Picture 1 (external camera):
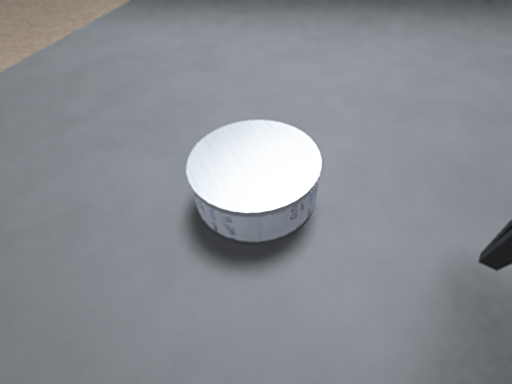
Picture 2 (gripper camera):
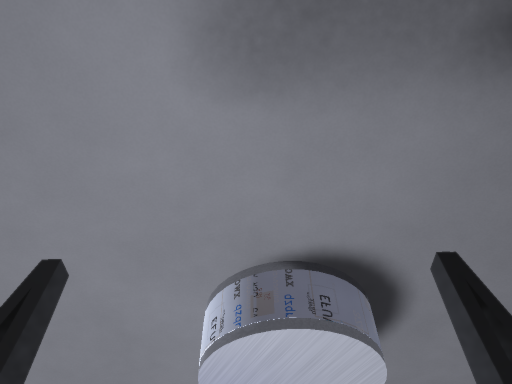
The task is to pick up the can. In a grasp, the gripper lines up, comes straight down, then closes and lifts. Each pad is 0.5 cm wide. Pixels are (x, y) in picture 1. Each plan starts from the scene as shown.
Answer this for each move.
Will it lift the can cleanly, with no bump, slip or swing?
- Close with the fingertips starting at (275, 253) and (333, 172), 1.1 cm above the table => No.
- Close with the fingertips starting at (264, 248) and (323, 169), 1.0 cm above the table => No.
